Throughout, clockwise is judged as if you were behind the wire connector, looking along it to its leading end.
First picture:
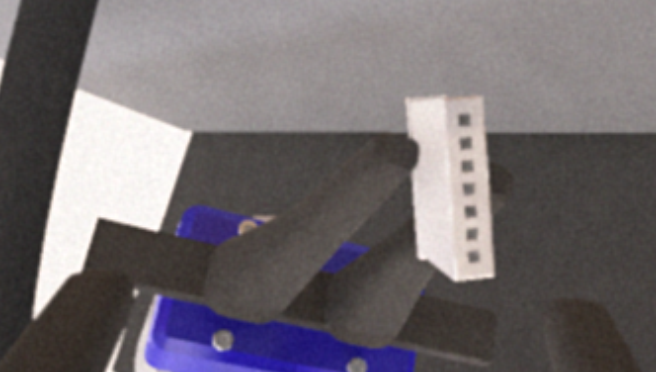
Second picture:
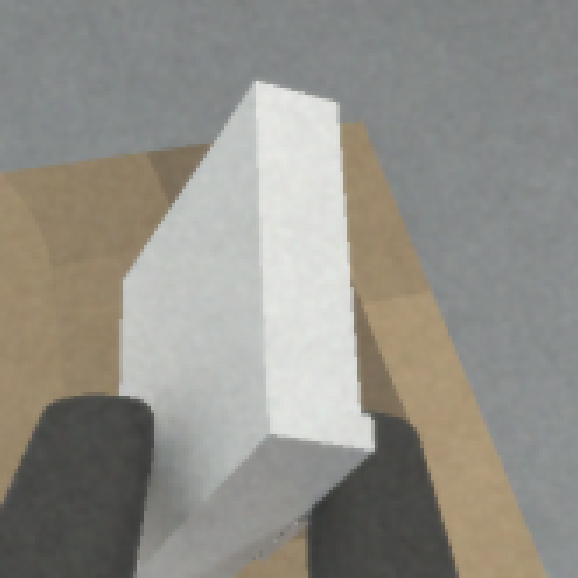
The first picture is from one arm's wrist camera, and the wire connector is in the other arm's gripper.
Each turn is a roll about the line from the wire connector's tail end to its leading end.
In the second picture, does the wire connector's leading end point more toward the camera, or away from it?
Away
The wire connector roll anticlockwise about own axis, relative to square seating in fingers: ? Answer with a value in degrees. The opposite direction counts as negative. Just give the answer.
-20.9
